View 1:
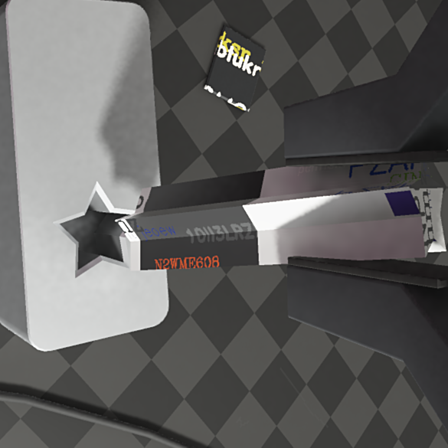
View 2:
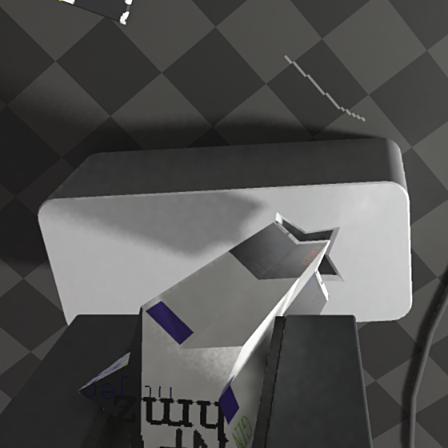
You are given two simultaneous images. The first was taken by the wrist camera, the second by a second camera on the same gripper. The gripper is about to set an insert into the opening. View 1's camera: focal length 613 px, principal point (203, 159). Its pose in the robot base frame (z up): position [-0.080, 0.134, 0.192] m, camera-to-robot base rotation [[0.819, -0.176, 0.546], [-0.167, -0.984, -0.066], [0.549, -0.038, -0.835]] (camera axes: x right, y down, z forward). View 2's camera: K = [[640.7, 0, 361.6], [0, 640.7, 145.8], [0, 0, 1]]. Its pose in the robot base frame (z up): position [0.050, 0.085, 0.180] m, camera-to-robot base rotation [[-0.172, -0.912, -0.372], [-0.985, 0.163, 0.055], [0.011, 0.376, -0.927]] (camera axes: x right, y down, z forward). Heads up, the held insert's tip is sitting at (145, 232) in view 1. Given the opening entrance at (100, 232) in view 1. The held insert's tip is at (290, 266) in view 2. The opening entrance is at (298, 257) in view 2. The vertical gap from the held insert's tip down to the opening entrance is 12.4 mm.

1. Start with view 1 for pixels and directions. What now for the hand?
Swing the insert's back end 10° toward the bottom of the picture and 19° toward the viewer, pivoting on its tip. Turn it 4° anticlockwise, as seen from its back end. Move the insert 1.5 mm toward the bottom of the picture and 5.2 mm toward the viewer. Then guide it straight in.
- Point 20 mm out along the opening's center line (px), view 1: (139, 238)
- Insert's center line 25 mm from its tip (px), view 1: (238, 223)
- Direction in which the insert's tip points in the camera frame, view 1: [-0.80, 0.14, 0.58]
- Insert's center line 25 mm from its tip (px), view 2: (259, 299)
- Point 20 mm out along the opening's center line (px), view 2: (290, 312)
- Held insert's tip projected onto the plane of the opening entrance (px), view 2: (295, 235)
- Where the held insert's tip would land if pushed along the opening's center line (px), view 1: (121, 229)
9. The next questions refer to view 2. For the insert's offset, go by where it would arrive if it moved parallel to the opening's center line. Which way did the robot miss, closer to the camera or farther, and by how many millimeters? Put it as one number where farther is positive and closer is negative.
-5.3 mm
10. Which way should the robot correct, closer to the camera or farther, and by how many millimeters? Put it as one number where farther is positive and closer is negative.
+5.3 mm
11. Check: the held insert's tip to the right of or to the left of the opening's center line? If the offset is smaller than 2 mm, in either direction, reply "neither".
neither
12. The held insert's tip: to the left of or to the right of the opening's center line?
Left
